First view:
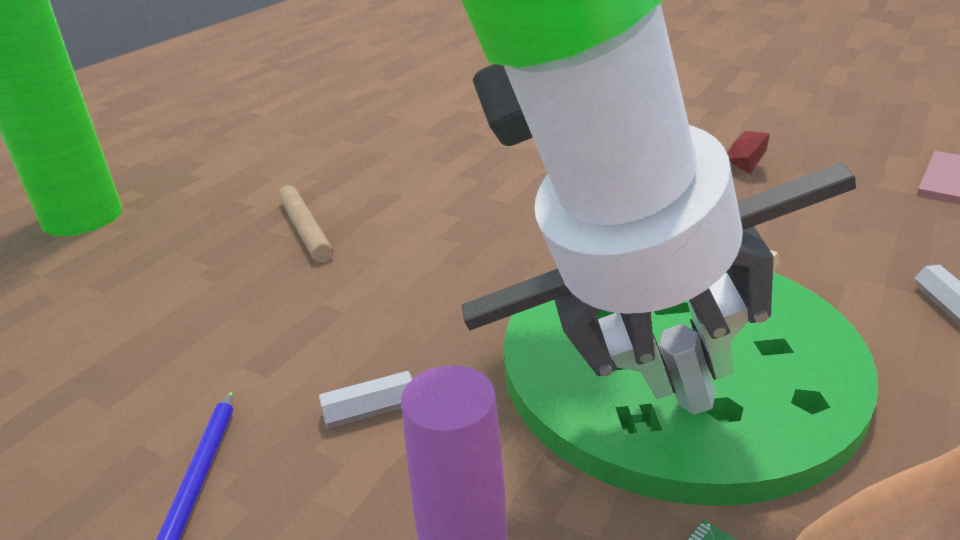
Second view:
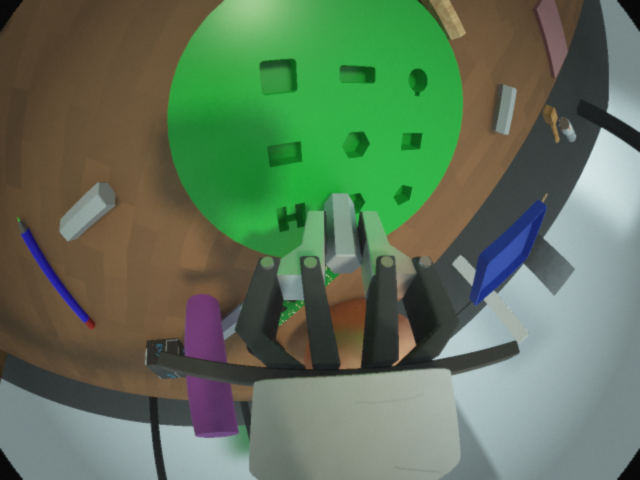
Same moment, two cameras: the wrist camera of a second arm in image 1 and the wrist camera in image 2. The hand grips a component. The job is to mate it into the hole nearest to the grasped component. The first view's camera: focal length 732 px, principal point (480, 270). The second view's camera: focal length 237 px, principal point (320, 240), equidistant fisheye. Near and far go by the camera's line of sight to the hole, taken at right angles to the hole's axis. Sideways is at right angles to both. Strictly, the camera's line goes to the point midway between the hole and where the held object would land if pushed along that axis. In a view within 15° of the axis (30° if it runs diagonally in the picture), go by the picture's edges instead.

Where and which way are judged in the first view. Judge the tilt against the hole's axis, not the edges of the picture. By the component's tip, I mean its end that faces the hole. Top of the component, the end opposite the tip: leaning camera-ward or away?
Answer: Camera-ward

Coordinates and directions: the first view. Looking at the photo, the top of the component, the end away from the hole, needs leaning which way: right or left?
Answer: right

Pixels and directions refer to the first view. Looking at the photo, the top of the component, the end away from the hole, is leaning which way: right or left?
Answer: left

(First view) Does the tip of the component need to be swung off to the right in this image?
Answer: No.

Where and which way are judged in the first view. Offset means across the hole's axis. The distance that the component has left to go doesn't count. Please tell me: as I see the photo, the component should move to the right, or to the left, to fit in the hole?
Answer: To the right

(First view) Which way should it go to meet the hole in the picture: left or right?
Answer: Right

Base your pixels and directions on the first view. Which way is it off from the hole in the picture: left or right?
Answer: Left
